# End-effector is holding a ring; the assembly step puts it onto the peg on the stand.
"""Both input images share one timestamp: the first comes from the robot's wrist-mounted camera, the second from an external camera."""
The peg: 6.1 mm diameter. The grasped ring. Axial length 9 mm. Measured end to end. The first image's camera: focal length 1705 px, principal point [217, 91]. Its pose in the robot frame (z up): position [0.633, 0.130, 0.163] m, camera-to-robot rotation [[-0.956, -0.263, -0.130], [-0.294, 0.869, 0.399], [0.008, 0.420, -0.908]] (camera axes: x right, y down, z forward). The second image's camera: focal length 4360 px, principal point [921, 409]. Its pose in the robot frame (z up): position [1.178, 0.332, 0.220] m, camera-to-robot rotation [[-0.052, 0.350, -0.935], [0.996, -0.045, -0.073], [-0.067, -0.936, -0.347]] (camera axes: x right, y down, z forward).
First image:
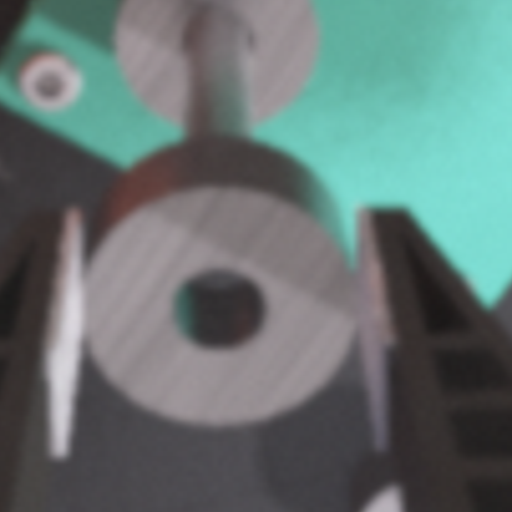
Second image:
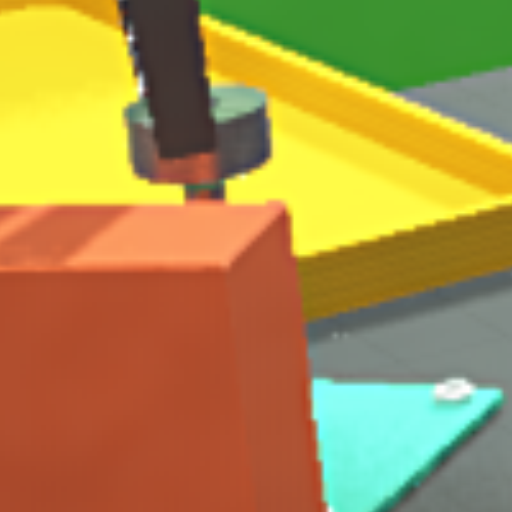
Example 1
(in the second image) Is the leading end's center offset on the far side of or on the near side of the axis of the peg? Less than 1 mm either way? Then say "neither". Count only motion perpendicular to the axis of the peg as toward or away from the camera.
neither
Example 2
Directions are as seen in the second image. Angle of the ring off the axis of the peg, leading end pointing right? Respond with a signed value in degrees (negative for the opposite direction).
0.0
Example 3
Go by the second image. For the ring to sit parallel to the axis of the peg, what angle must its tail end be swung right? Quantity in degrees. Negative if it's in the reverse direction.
0.0
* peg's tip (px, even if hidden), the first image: [220, 229]
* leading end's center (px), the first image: [218, 249]
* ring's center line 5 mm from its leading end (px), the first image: [218, 284]
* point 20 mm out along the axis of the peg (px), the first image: [223, 377]
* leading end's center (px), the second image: [202, 164]
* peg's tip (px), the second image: [204, 184]
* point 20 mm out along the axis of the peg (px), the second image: [185, 43]
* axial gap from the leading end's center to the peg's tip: 0.29 cm
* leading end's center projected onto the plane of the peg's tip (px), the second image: [205, 184]
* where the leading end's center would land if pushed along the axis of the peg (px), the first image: [218, 231]
